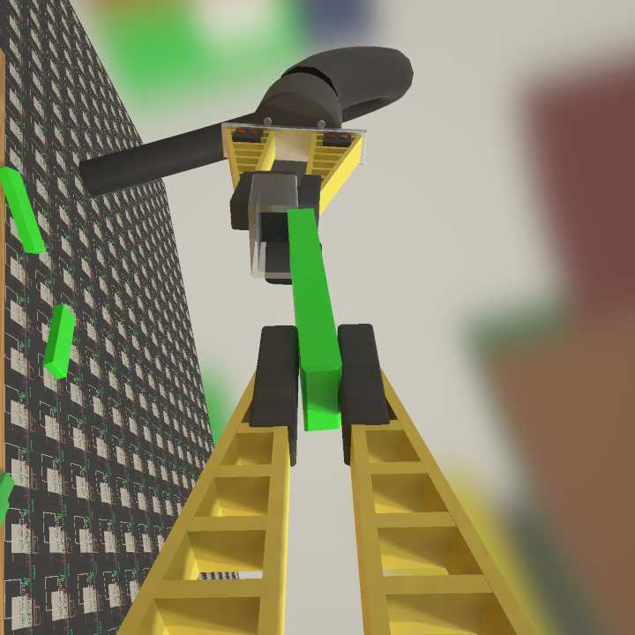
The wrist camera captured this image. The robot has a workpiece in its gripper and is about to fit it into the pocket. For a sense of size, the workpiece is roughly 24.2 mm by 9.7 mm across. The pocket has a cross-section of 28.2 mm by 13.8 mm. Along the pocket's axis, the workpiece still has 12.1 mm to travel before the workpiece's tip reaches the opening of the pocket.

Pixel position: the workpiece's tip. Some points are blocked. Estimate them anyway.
(301, 236)
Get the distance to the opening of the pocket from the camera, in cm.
20.8 cm
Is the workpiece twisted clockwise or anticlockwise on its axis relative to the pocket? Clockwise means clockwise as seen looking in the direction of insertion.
anticlockwise
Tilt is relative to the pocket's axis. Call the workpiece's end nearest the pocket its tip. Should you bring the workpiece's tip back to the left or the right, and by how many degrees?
The right, 2°
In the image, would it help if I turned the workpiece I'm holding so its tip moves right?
Yes
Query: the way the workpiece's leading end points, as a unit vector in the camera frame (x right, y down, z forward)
[-0.08, -0.62, 0.78]
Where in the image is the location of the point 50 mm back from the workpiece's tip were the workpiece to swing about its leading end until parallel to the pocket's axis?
(305, 312)
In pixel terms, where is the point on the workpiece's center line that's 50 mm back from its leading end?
(311, 316)
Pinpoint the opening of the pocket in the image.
(273, 243)
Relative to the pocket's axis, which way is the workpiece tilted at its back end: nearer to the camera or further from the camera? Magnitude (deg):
further, 2°
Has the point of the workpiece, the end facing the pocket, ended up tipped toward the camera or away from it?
Toward the camera
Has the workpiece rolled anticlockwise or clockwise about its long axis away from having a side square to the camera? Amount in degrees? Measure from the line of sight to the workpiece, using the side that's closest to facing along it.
clockwise, 4°
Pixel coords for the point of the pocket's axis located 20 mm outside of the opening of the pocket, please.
(272, 268)
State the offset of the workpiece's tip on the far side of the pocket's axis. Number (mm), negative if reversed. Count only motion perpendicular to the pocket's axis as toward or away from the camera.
-9.7
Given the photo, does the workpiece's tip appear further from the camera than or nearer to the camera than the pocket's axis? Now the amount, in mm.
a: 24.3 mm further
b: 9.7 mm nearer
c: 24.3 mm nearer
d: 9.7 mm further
b
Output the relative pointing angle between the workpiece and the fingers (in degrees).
6°
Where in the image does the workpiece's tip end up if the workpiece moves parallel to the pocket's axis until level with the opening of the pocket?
(300, 222)
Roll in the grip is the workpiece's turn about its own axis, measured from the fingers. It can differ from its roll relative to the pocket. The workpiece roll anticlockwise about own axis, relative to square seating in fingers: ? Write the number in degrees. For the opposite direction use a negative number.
0
